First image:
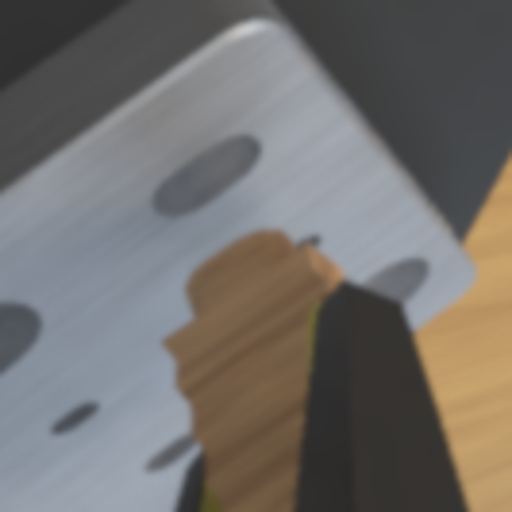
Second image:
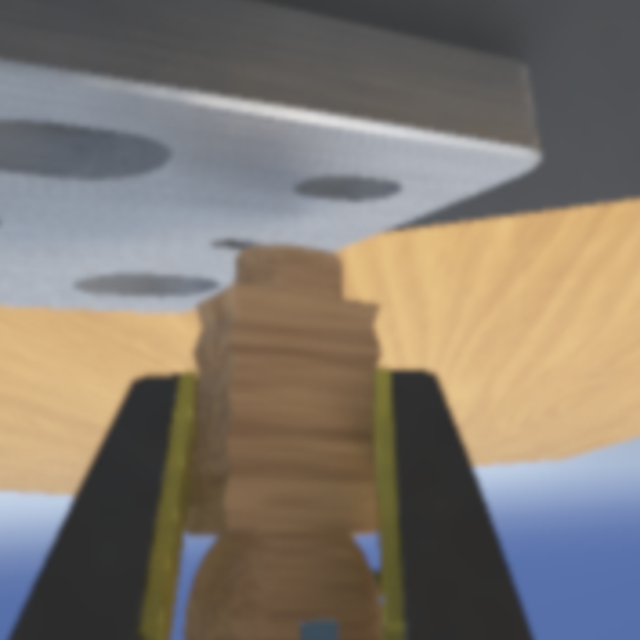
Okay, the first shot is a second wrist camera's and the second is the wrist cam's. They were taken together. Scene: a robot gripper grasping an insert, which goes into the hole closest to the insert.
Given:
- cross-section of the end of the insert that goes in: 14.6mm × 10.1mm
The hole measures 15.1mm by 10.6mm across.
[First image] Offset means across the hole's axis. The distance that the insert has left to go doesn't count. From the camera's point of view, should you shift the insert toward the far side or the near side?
The near side
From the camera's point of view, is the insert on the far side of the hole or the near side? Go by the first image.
The far side
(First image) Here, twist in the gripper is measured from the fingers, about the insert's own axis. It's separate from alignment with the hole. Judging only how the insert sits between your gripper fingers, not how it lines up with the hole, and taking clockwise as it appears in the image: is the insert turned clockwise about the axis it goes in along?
Yes
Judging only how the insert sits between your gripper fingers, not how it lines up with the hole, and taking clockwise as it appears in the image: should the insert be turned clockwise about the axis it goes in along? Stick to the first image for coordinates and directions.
No
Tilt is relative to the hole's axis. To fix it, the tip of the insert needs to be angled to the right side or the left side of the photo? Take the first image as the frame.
It needs to be angled to the left side.
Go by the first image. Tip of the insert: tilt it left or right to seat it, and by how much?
Left by 5°
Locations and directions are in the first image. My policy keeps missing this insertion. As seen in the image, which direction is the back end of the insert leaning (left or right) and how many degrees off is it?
Left, 5 degrees
